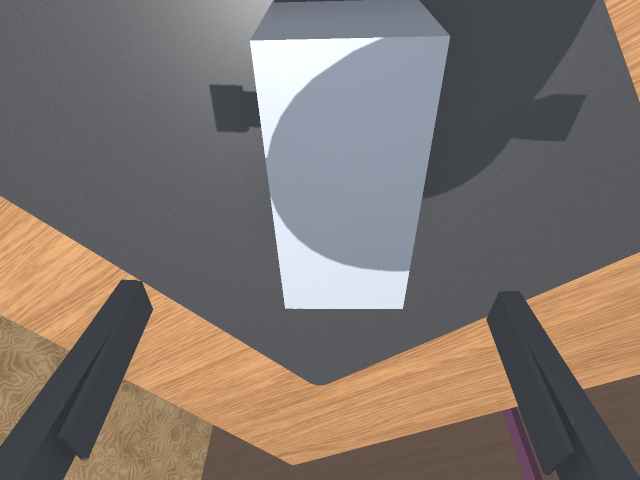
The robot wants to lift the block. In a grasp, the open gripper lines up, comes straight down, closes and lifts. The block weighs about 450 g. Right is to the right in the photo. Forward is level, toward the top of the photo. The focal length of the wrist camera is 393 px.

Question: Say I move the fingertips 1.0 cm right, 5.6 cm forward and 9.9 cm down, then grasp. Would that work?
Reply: Yes.

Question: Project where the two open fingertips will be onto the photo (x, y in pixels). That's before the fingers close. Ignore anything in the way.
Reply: (220, 11) and (480, 18)

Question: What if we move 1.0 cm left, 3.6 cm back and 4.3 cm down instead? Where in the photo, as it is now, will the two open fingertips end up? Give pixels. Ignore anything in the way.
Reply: (182, 274) and (415, 281)

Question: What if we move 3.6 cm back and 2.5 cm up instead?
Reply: (154, 432) and (483, 442)

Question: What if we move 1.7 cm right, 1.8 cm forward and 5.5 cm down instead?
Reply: (232, 151) and (507, 159)

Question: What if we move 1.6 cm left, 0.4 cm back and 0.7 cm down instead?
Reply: (110, 286) and (431, 296)

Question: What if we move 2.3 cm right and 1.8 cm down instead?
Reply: (235, 254) and (543, 263)

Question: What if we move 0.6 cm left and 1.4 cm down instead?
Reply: (145, 262) and (460, 271)

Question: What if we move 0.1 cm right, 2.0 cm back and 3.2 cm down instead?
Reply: (194, 266) and (455, 274)

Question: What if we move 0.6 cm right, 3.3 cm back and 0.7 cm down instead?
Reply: (196, 340) and (477, 349)
